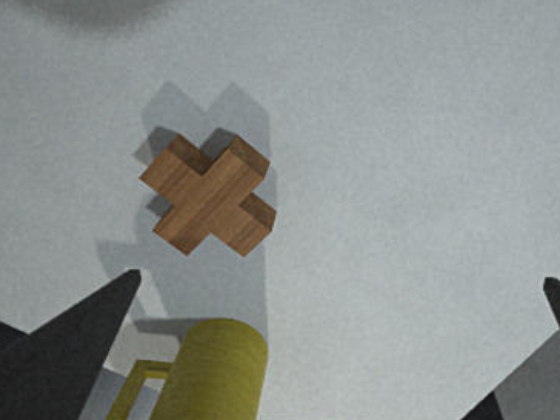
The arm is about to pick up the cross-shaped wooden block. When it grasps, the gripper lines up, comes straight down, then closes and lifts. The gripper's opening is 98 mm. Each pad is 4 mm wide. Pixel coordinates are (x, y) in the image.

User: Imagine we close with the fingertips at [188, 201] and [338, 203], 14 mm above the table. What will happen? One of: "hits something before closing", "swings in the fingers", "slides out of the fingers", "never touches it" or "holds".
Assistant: hits something before closing
